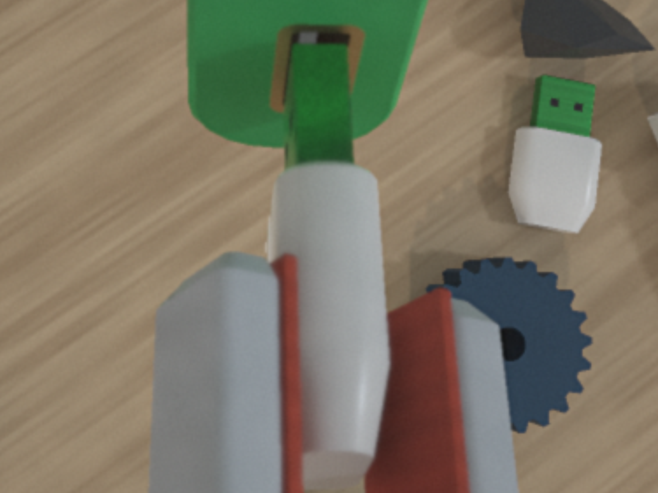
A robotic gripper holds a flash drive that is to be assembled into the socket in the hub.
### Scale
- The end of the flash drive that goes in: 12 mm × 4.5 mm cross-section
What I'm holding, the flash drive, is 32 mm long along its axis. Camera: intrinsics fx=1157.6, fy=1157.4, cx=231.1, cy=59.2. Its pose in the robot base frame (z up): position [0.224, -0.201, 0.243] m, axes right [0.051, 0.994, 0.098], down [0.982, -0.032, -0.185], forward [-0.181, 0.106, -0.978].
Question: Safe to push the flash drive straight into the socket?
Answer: Yes. It's lined up and straight, so push it straight in.
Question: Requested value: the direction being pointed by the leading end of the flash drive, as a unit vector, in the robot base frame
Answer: [-0.93, 0.09, -0.35]
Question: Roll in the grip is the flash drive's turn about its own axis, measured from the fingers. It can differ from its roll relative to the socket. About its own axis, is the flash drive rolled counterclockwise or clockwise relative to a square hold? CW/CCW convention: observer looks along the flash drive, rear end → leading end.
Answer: Counterclockwise
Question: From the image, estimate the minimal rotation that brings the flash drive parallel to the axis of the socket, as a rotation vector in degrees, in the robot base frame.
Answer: [0, 0, 0]
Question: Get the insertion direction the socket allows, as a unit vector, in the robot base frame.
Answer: [-0.93, 0.09, -0.36]
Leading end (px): (313, 79)
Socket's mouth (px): (314, 71)
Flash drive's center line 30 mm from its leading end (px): (327, 440)
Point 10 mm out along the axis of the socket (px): (318, 177)
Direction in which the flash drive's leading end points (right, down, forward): [0.01, -0.85, 0.52]
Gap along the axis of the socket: 1 mm
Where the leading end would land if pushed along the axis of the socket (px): (313, 71)
